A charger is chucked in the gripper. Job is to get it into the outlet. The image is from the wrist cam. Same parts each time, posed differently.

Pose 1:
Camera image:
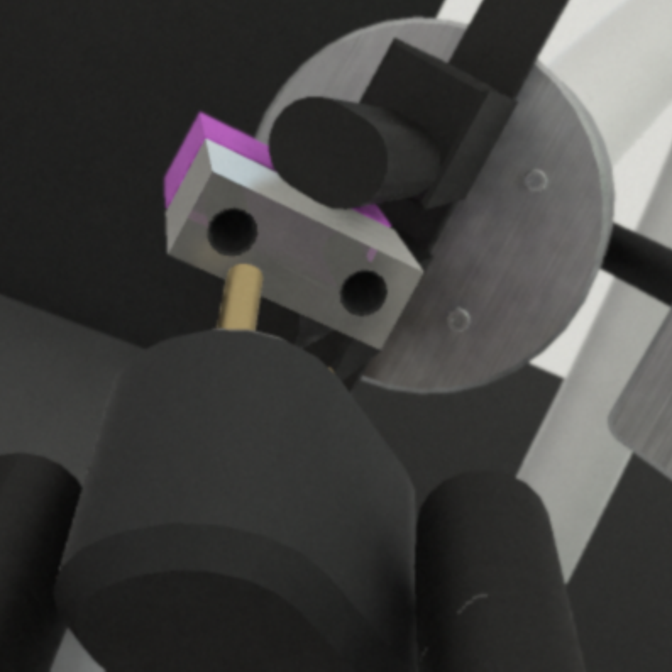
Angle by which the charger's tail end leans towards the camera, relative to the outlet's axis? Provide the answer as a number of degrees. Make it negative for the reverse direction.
-20

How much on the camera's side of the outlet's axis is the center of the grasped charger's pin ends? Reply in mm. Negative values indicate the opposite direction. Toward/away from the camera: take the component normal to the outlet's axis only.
-5.6

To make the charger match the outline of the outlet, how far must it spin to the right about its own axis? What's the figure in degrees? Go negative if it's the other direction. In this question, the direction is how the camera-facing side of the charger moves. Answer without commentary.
-33

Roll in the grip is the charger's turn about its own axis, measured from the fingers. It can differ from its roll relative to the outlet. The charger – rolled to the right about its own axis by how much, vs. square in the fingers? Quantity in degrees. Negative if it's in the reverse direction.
-27
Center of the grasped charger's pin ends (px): (283, 325)
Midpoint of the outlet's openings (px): (299, 263)
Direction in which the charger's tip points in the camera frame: [0.03, -0.54, 0.84]

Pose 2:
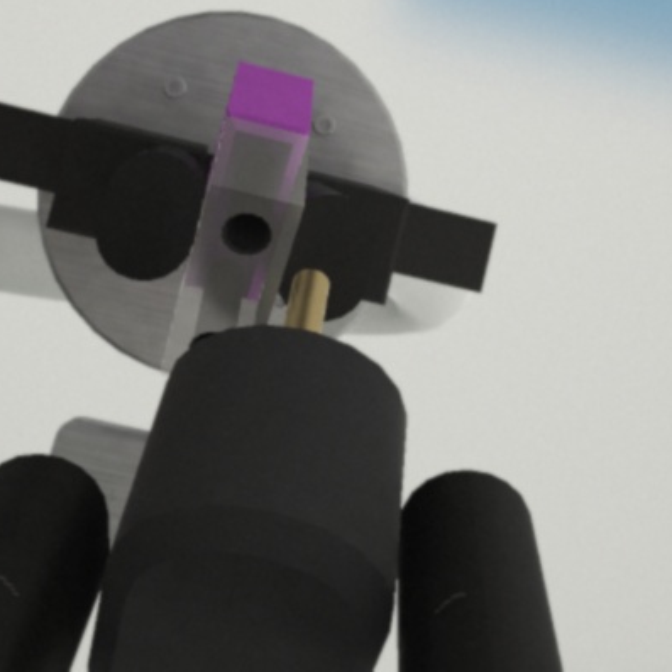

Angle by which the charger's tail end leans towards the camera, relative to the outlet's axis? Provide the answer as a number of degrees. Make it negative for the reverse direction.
-5

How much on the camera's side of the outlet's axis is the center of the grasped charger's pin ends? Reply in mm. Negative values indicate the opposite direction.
-1.8

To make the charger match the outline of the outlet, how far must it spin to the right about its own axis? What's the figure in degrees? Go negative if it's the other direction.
+3

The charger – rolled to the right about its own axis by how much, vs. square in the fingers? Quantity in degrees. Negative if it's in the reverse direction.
+12
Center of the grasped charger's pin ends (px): (296, 336)
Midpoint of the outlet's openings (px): (229, 294)
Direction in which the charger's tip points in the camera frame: [0.09, -0.49, 0.87]
